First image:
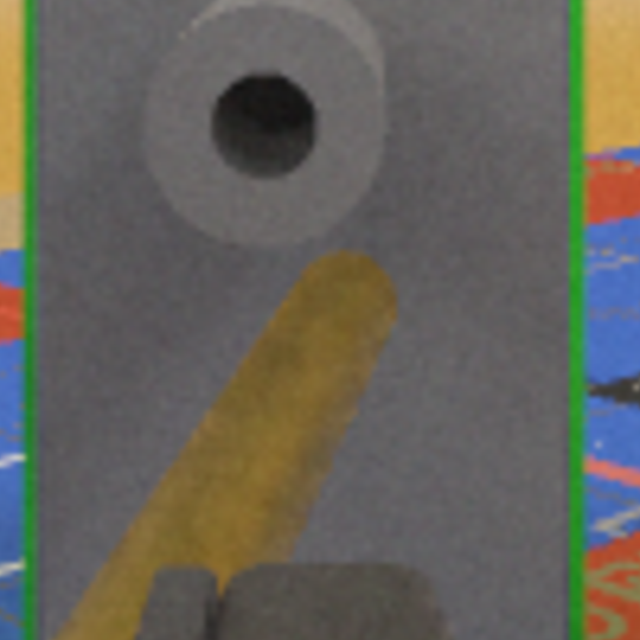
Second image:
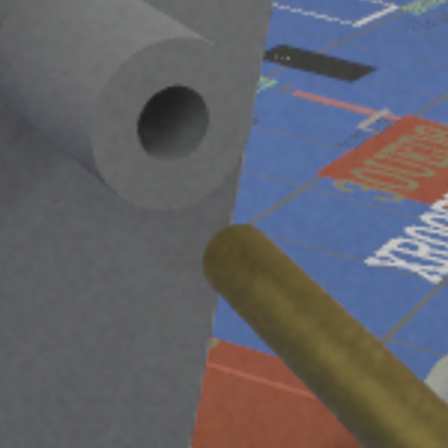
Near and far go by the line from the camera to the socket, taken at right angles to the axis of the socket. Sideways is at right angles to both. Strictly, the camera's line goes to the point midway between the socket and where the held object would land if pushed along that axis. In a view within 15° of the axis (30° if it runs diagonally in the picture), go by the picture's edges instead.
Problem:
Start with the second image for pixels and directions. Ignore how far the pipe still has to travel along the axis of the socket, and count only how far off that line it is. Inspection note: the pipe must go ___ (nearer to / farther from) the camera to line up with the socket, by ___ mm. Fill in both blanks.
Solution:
Nearer to, 12 mm
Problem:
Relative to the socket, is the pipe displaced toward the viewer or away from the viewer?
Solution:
Away from the viewer
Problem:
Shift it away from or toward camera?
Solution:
Toward
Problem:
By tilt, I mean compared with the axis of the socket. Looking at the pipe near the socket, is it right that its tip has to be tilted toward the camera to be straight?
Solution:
Yes
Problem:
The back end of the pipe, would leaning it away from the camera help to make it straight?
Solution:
Yes
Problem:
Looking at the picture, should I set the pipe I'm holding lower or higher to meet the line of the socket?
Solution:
higher
